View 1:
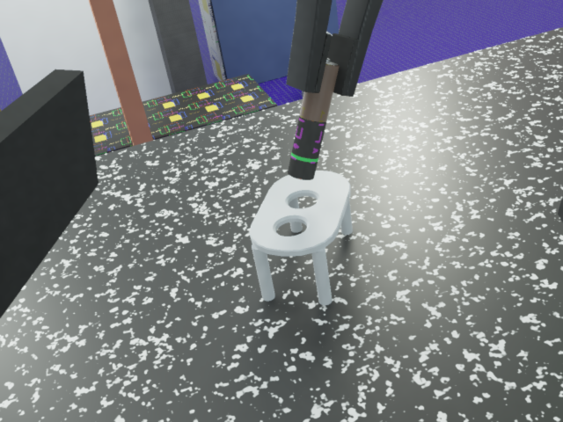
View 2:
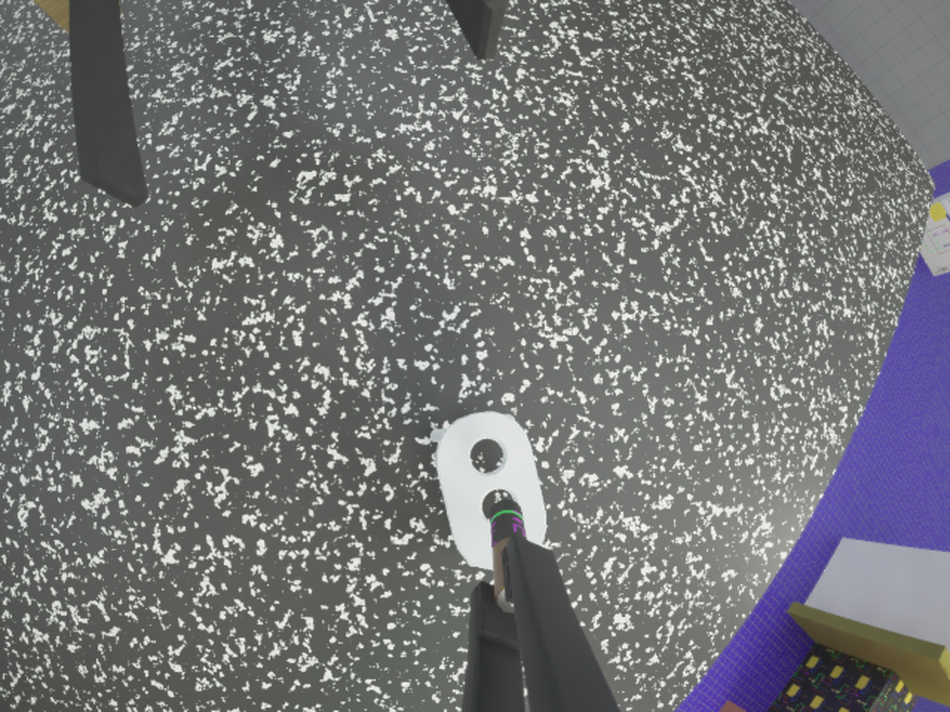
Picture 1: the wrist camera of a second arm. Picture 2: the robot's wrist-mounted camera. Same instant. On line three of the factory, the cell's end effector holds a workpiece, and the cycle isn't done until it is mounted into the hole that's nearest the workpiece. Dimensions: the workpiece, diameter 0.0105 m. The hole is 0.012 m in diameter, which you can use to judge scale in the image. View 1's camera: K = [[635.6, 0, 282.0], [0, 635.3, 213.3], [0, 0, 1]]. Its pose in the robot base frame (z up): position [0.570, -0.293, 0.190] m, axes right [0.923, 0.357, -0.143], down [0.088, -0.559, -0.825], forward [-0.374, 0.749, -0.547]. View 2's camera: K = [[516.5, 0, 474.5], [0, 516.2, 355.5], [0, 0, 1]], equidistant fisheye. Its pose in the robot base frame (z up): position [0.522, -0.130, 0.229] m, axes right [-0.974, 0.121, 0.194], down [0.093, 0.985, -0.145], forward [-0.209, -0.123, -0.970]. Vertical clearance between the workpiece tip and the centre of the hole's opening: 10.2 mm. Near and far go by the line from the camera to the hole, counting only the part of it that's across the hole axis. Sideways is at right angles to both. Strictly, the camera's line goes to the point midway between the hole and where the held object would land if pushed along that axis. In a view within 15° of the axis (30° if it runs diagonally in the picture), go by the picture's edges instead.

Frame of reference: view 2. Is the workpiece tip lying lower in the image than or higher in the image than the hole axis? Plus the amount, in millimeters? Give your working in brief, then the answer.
Tip at (505,512), hole at (499,506)
Gap along the axis ≈ 10.2 mm
Pushed straight in, it lands at (498,508)
Its miss has a component of 2.1 px down in the image
Scale that way ≈ 2.9 px/mm
Offset = 2.1 / 2.9 = 0.7 mm
Answer: lower, 0.7 mm
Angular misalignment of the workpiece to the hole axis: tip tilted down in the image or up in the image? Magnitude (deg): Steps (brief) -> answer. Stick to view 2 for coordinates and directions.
Tip at (505,512)
10 mm back along its center line: (507,528)
If it were straight, that would be at (514,517)
The difference has a component of 13.2 px down in the image
At about 3.24 px/mm, that's 13.2 / 3.24 = 4.1 mm
Its rear end leans asin(4.1 / 10) = 24° that way, so its tip points up in the image
Answer: up, 24°
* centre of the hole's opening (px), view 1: (302,199)
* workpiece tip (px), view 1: (300,176)
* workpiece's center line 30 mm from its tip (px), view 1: (317,99)
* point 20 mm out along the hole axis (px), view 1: (295,154)
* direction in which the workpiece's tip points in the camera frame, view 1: [-0.20, 0.93, 0.32]
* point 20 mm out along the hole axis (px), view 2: (514,515)
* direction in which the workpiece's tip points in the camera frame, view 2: [-0.01, -0.23, 0.97]
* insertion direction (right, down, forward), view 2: [-0.19, 0.15, 0.97]
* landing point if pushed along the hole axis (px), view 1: (303,198)
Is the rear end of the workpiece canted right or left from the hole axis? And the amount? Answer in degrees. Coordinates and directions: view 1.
right, 20°
